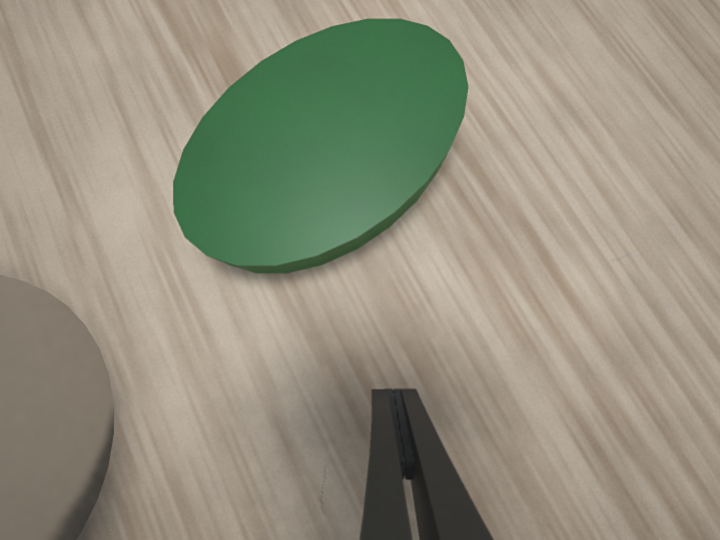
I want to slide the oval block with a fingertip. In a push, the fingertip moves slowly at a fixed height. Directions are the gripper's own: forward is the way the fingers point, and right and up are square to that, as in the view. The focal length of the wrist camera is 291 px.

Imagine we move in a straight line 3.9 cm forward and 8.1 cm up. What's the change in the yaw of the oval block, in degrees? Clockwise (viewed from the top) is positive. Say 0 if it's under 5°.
-26
